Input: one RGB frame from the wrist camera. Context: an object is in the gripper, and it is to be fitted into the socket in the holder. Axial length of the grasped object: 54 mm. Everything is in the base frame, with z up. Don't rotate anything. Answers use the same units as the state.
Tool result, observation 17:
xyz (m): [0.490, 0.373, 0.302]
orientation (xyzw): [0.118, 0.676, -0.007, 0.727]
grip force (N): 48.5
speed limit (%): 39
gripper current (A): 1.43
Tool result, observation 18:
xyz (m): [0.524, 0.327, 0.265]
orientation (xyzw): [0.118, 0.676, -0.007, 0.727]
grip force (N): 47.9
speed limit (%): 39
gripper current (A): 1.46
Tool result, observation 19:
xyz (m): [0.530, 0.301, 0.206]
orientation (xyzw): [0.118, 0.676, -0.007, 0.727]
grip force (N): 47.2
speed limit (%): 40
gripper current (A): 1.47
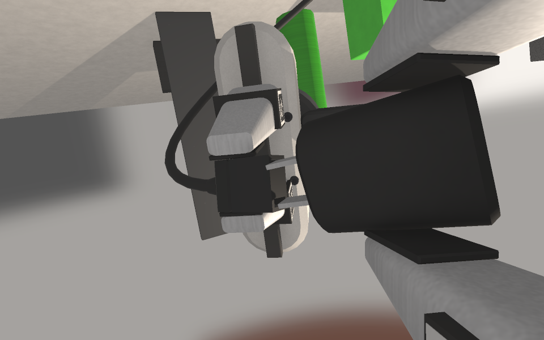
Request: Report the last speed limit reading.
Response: 40%
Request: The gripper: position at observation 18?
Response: [0.524, 0.327, 0.265]
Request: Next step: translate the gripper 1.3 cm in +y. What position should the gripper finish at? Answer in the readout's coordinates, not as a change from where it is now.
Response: [0.530, 0.314, 0.206]
